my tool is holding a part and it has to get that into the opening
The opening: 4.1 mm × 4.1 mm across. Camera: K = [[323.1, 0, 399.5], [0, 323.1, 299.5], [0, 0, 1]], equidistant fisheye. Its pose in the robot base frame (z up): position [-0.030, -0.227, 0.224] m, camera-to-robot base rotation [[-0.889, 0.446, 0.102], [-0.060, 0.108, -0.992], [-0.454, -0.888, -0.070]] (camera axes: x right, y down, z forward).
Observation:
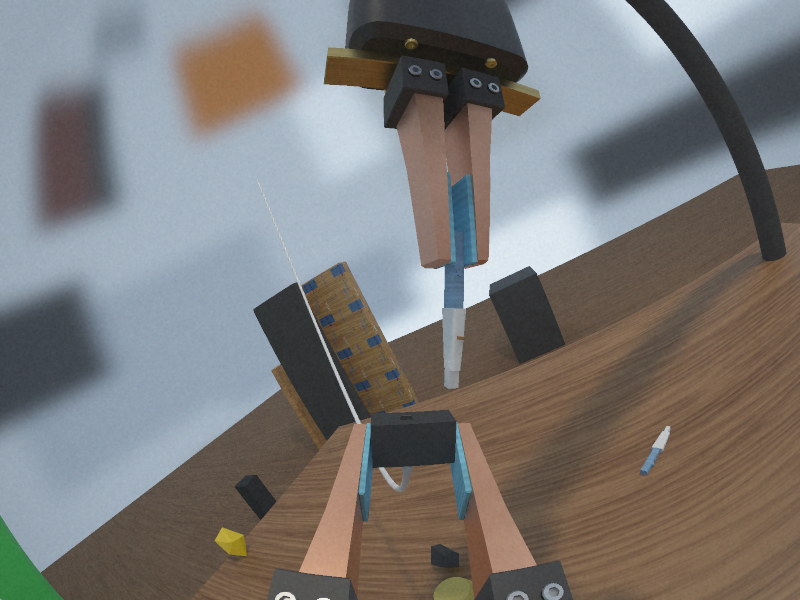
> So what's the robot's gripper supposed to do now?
Tilt the part's tail end 2 degrees to the left, pivoting on its tip. Turn it 12 degrees clockwise, as seen from its tail end. Shift the part 16 mm to the left and 6 mm nearer to the camera. Then slide it straight in.

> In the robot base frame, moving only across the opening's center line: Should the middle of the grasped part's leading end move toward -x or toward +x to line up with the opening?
+x

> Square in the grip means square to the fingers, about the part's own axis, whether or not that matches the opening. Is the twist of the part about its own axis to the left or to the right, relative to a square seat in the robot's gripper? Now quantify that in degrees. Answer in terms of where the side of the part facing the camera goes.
Unclear from this view: somewhere between 31 degrees left and 12 degrees right. I'd look again from closer, or from another side.

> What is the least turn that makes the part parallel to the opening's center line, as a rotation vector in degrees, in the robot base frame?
[0, 2, 0]

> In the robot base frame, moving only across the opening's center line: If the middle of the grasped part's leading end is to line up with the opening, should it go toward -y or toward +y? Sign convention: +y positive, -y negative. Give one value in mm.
6

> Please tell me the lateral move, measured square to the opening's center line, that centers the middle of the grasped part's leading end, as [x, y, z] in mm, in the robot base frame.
[14.1, 5.5, 7.4]

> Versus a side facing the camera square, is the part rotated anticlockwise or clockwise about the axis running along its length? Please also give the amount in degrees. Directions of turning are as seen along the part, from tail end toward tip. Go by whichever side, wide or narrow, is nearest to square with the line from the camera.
Hard to tell from this view: probably between 6 degrees anticlockwise and 50 degrees anticlockwise. I'd look again from closer, or from another side.

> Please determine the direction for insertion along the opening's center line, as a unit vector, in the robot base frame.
[0.42, 0.13, -0.90]

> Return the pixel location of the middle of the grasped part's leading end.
(451, 387)

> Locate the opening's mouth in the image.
(406, 417)

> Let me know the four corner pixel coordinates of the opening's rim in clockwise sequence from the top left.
(400, 415), (411, 415), (412, 419), (400, 419)

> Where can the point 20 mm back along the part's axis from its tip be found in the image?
(453, 331)

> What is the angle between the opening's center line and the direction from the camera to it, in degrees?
70

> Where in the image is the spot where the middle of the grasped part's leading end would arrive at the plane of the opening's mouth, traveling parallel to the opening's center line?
(451, 411)

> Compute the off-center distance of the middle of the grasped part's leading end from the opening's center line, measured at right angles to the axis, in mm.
17
